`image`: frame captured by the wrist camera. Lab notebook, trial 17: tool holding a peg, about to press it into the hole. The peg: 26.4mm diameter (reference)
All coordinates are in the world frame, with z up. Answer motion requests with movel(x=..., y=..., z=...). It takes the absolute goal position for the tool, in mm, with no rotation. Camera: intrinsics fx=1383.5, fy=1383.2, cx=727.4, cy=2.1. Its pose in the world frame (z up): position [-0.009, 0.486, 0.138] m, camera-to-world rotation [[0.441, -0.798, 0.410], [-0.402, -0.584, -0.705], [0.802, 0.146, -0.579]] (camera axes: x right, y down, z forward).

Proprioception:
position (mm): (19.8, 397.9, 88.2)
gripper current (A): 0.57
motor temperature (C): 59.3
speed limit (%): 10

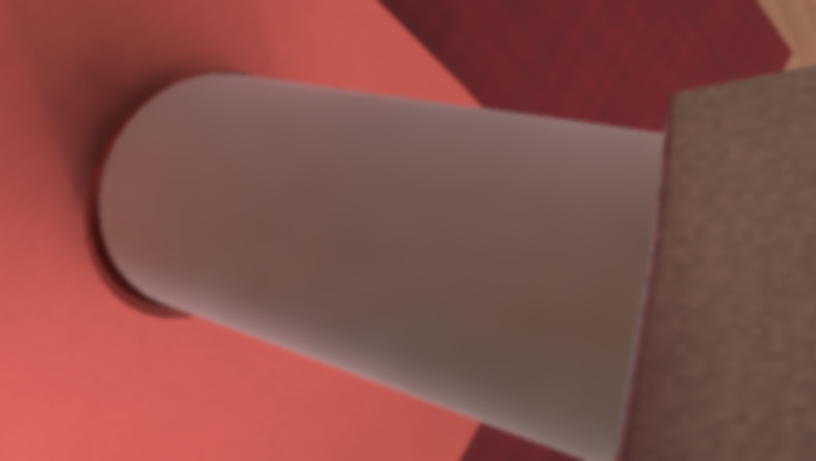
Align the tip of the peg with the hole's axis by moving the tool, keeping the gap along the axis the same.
movel(x=19.4, y=396.1, z=88.2)

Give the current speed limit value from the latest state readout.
10%
